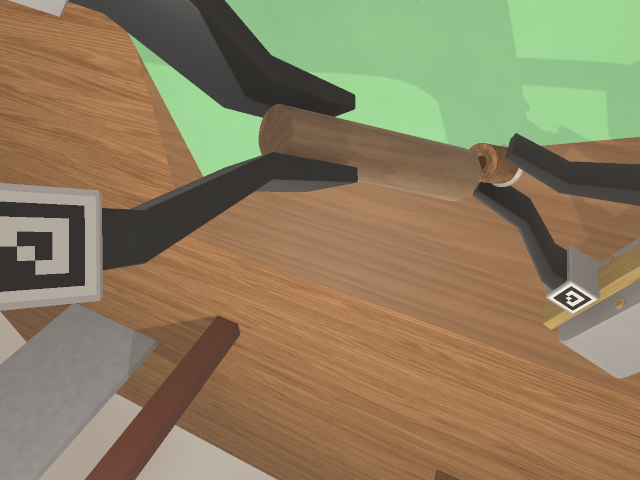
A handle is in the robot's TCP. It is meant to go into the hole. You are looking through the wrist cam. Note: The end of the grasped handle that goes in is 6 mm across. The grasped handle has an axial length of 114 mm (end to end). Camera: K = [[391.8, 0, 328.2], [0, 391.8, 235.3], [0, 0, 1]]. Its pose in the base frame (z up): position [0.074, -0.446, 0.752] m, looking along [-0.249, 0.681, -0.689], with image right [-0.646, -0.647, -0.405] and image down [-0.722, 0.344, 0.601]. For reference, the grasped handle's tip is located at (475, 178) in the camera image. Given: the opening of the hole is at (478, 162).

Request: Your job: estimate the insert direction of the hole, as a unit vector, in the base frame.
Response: [-0.64, -0.12, -0.75]
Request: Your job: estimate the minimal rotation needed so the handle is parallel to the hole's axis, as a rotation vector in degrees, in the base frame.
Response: [-6, 1, 5]
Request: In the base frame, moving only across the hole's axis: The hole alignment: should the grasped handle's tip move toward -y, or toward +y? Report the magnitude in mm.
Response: 3.2 mm -y
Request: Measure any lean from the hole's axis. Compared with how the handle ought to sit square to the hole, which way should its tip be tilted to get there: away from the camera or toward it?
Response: Toward it
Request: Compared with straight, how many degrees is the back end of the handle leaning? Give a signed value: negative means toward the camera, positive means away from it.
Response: -6.5°
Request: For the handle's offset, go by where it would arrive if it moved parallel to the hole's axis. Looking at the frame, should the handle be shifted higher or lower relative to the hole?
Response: Higher
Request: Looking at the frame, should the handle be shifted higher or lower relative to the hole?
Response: Higher
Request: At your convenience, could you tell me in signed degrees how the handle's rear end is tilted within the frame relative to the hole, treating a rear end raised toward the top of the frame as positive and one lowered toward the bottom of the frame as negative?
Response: +3.5°
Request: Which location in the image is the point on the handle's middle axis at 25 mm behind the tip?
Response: (447, 172)
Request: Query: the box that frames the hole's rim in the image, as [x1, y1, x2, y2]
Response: [472, 155, 485, 169]
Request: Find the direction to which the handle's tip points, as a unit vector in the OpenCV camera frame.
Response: [0.72, 0.00, 0.69]
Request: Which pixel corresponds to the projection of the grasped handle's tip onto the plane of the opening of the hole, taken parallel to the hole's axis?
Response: (477, 179)
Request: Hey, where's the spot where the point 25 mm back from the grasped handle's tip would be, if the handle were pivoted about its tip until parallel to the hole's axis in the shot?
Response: (441, 175)
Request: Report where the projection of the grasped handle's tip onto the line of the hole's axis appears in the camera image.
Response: (476, 161)
